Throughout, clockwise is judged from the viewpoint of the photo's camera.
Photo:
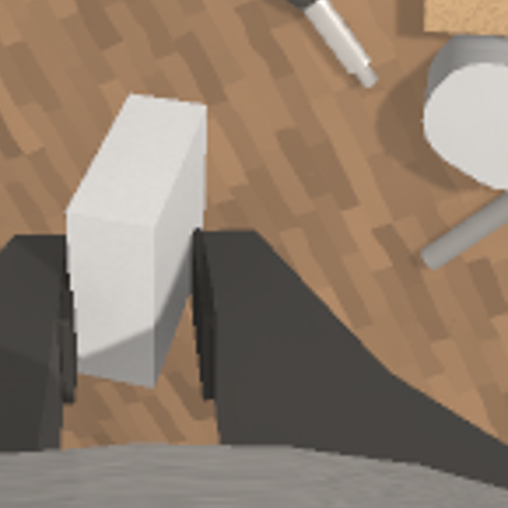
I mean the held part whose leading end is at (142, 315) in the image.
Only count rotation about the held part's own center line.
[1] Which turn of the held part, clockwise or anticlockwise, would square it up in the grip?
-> anticlockwise
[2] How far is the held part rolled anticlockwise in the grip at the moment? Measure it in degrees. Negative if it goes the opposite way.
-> -17
